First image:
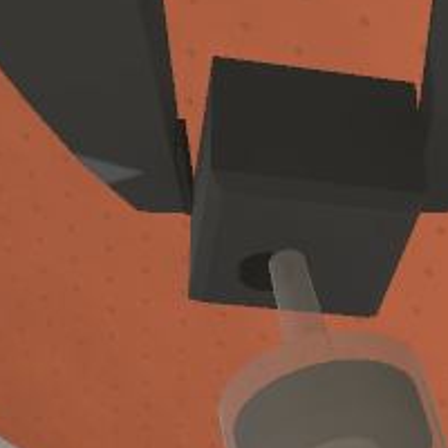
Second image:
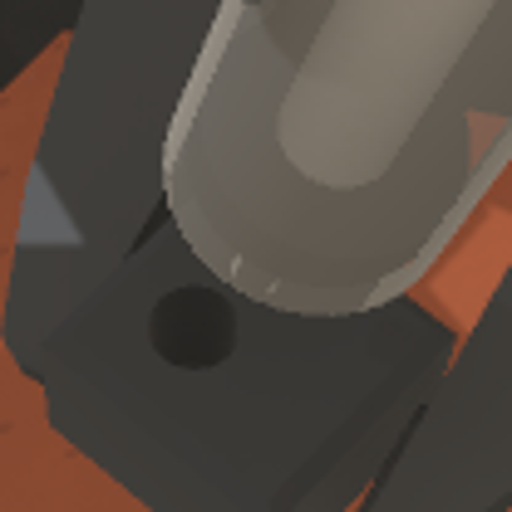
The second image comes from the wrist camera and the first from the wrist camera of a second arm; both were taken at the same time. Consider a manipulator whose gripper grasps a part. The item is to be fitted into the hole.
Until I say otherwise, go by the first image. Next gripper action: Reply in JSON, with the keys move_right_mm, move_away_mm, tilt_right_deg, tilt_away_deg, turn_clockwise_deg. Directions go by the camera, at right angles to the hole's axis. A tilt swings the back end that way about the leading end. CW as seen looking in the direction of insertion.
{"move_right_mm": -2.5, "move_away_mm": 6.0, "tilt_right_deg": -10, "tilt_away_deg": 3, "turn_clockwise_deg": 0}
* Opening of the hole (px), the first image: (267, 272)
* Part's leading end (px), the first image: (286, 261)
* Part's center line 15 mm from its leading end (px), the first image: (310, 355)
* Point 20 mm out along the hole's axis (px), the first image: (268, 401)
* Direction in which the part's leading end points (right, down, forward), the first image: [-0.20, -0.81, 0.55]
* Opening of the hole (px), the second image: (194, 327)
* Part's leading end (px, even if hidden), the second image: (255, 274)
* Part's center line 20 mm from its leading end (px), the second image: (308, 182)
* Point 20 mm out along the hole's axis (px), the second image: (198, 227)
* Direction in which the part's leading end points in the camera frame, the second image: [-0.29, 0.34, 0.90]
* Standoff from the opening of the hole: 3.2 mm
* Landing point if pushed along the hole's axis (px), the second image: (253, 289)
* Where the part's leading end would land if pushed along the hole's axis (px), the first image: (285, 242)
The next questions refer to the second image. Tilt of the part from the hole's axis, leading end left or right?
Left
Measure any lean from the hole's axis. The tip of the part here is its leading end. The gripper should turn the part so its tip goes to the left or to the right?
So the tip goes to the right.
